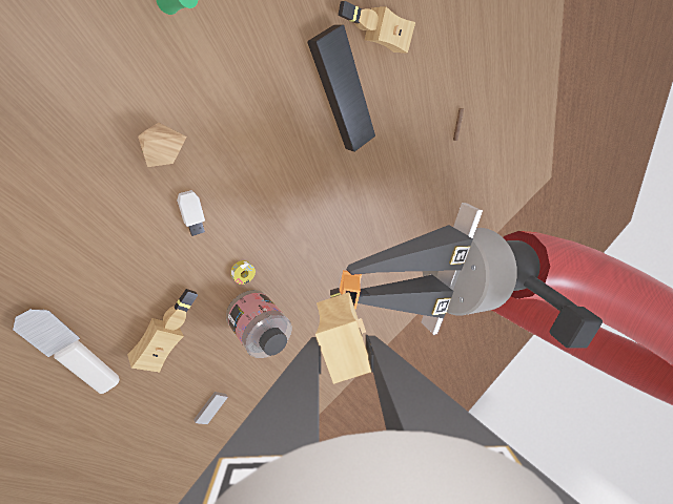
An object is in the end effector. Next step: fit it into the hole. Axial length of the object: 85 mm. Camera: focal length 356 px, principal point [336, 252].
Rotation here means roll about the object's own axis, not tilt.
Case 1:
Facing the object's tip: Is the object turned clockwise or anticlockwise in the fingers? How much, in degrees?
Clockwise, 18 deg
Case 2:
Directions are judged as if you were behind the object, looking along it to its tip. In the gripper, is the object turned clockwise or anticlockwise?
Anticlockwise
